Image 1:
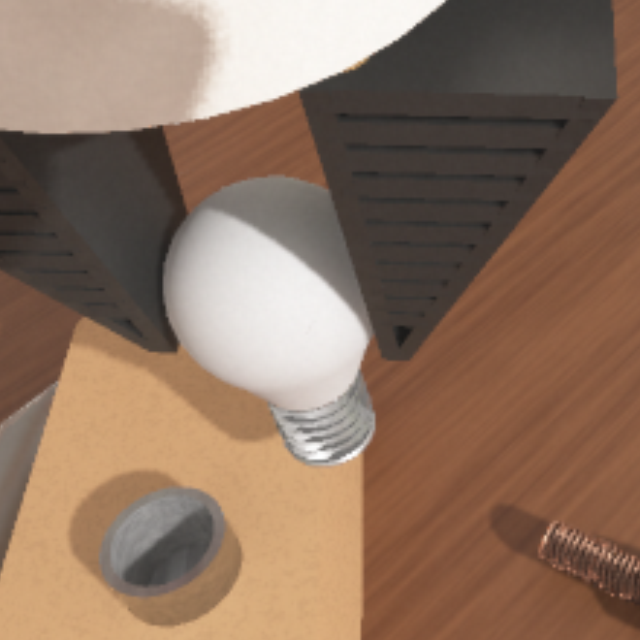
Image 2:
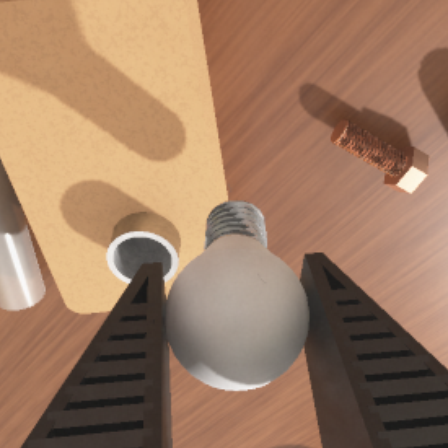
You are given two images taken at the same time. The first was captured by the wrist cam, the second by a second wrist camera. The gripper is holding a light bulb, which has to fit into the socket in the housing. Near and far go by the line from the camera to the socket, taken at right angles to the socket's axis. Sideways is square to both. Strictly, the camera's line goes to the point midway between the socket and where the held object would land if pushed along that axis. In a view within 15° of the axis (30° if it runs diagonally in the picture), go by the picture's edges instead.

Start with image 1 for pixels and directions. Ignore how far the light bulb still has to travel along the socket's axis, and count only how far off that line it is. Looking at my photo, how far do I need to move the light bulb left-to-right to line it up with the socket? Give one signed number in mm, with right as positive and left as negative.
-28 mm
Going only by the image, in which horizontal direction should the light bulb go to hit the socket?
Leftward
